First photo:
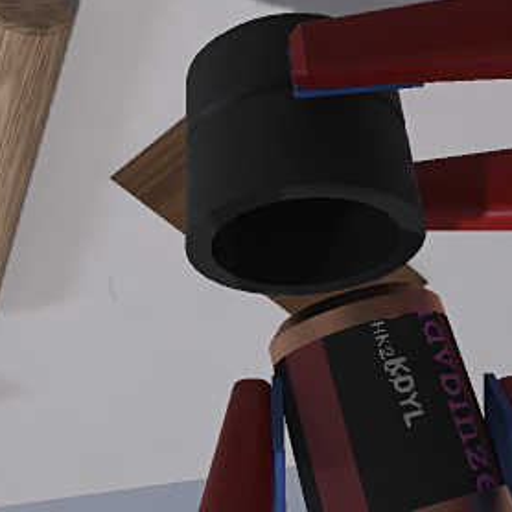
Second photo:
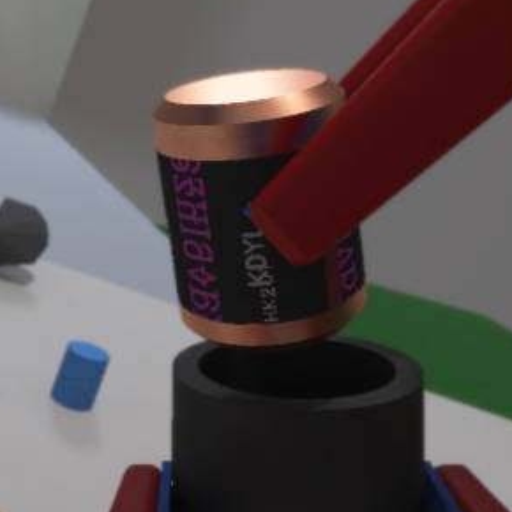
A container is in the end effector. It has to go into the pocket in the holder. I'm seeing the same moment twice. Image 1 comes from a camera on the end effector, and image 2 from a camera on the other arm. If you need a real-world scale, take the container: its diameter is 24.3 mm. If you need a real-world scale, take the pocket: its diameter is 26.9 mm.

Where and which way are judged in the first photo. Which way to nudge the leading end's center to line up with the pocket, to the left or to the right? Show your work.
Leading end at (350, 310), pocket at (305, 245)
Gap along the axis ≈ 8.2 mm
Pushed straight in, it lands at (343, 253)
Its miss has a component of 36.2 px to the right
Scale that way ≈ 7.02 px/mm
Offset = 36.2 / 7.02 = 5.2 mm
Final answer: Left

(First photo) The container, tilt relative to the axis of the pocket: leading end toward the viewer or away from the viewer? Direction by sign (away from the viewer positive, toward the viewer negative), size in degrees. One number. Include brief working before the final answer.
If it were straight, the container would be seen about 68° from end-on
It's seen about 77° from end-on
Its back end leans 77 - 68 = 9° away from the viewer, so its leading end points toward the viewer
Final answer: -9

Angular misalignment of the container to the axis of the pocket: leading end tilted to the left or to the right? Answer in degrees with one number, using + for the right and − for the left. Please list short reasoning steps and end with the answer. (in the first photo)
Leading end at (350, 310)
20 mm back along its center line: (399, 473)
If it were straight, that would be at (371, 475)
The difference has a component of 28.7 px to the right
At about 8.17 px/mm, that's 28.7 / 8.17 = 3.5 mm
Its back end leans asin(3.5 / 20) = 10° that way, so its leading end points to the left
Final answer: -10

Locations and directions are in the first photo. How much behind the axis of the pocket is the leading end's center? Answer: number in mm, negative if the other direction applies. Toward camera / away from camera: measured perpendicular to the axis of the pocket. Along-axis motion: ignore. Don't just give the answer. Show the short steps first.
The first photo: leading end at (350, 310), pocket at (305, 245)
The second photo: leading end at (274, 314), pocket at (295, 364)
Let g be the gap along the axis, d the offset away from the first photo's camera, and s the offset to the right in the first photo
s ≈ 5.2 mm
In the first photo it looks 9.0 mm out along the axis: 0.9 g + 0.43 d - 0.01 s = 9.0
In the second photo it looks -2.8 mm across the axis (right is positive): -0.98 d + 0.18 s = -2.8
Solving: g = 8.2 mm, d = 3.8 mm
Final answer: 3.8

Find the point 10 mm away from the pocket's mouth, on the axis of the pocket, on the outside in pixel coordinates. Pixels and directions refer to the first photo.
(312, 316)

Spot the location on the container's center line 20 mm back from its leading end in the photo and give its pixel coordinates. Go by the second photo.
(255, 167)

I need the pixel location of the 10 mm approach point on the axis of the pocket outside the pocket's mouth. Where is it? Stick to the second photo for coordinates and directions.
(295, 291)

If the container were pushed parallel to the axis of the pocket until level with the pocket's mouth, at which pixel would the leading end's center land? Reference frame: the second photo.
(274, 377)

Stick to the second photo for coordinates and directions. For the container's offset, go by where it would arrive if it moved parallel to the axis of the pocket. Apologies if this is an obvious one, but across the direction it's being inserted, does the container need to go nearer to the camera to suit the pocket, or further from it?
further

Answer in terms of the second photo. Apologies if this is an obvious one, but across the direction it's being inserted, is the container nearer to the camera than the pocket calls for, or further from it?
nearer
